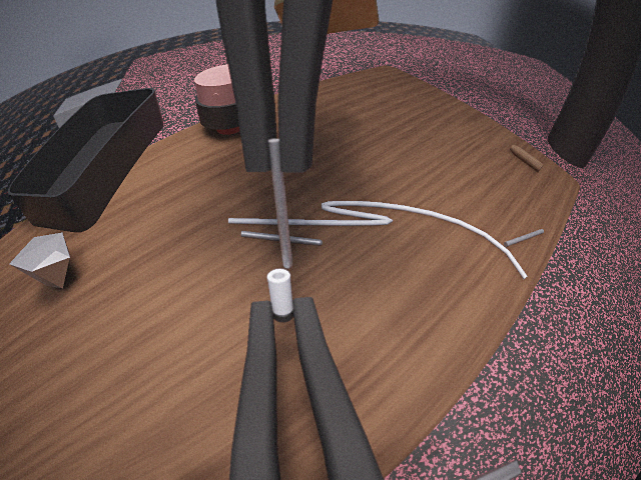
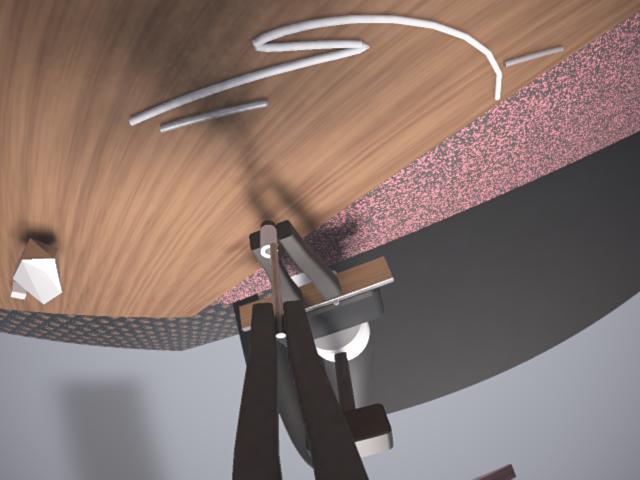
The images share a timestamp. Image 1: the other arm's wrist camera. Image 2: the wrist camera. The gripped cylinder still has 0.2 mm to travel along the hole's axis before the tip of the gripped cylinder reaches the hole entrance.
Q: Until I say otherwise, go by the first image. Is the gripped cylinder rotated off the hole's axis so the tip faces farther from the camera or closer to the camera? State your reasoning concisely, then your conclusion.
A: Tip at x=288, y=267
50 mm back along its center line: x=275, y=153
If it were straight, that would be at x=279, y=150
The difference has a component of 2.1 px closer to the camera
At about 0.55 px/mm, that's 2.1 / 0.55 = 3.8 mm
Its back end leans asin(3.8 / 50) = 4° that way, so its tip points farther from the camera
So: farther

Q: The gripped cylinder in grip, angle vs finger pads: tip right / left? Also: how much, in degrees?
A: 0°

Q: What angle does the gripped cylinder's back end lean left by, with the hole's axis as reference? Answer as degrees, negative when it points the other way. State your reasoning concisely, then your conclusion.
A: Tip at x=288, y=267
50 mm back along its center line: x=275, y=153
If it were straight, that would be at x=279, y=150
The difference has a component of 3.9 px left
At about 2.81 px/mm, that's 3.9 / 2.81 = 1.4 mm
Its back end leans asin(1.4 / 50) = 2° that way, so its tip points right
So: +2

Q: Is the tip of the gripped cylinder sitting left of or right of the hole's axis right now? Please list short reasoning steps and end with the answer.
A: Tip at x=288, y=267, hole at x=278, y=274
Gap along the axis ≈ 0.2 mm
Pushed straight in, it lands at x=288, y=267
Its miss has a component of 10.4 px right
Scale that way ≈ 2.36 px/mm
Offset = 10.4 / 2.36 = 4.4 mm
So: right

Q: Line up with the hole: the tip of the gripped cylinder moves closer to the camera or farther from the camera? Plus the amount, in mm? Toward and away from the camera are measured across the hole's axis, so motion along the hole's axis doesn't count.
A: closer, 4.7 mm
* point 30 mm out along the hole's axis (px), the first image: x=271, y=207
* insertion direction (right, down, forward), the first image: [0.02, 0.88, 0.47]
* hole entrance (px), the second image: x=269, y=251
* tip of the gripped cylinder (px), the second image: x=273, y=243
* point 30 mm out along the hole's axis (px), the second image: x=271, y=294
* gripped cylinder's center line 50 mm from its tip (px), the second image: x=279, y=326
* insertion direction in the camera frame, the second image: [-0.16, -0.65, 0.74]
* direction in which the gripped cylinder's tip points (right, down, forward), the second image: [-0.15, -0.71, 0.69]
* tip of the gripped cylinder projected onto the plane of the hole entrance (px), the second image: x=273, y=243

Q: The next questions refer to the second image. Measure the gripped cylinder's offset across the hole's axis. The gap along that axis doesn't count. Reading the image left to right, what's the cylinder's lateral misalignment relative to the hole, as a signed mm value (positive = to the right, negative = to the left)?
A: +2.4 mm

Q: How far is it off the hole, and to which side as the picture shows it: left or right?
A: 2.4 mm to the right
